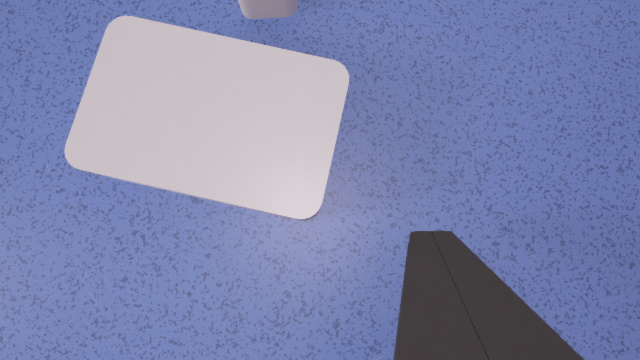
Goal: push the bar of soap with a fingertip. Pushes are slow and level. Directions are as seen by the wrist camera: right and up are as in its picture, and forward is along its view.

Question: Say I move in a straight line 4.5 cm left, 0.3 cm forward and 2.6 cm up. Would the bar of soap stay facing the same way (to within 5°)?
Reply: Yes.

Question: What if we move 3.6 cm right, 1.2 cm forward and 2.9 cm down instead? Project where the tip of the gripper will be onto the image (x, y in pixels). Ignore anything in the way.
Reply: [513, 308]
